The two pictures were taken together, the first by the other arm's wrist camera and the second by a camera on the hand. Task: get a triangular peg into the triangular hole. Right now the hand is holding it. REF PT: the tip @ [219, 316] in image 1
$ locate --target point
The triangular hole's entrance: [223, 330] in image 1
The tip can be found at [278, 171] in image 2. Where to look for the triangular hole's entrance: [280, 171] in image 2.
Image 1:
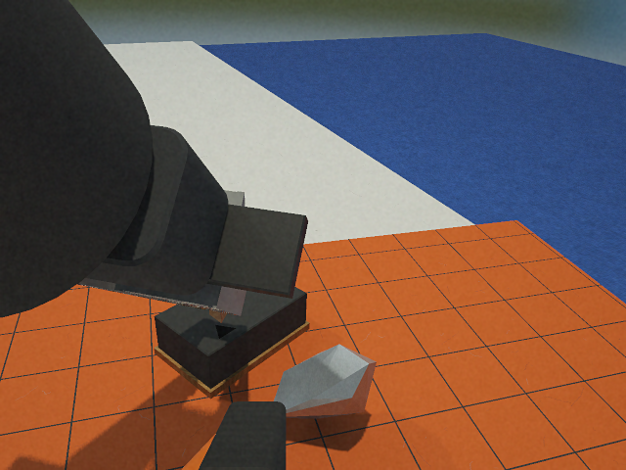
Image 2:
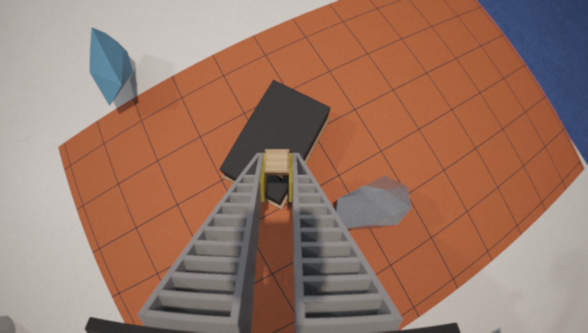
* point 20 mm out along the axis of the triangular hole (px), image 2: [279, 164]
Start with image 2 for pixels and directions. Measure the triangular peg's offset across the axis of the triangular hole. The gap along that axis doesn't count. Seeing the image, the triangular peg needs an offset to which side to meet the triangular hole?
The right
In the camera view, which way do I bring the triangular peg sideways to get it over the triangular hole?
To the right
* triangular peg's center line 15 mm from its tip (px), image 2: [277, 165]
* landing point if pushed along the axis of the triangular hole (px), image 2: [278, 174]
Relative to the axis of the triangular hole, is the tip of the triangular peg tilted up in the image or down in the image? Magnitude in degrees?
0°
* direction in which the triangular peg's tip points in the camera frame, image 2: [-0.02, 0.22, 0.98]
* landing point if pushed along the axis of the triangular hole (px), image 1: [220, 332]
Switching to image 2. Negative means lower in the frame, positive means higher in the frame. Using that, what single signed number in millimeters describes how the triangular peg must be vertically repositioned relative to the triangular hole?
+2 mm
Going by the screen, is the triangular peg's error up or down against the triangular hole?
The error is down on the screen.
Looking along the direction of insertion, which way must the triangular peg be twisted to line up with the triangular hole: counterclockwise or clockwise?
clockwise
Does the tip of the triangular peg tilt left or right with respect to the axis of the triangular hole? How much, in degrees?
0°
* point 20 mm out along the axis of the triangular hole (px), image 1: [221, 299]
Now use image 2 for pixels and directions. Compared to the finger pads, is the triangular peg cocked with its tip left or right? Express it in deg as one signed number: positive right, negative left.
0
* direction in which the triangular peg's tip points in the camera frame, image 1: [-0.04, 0.87, 0.49]
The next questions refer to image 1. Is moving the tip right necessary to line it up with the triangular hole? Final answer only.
yes
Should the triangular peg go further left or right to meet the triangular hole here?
right
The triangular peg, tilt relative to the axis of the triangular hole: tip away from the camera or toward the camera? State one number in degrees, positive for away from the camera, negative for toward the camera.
0
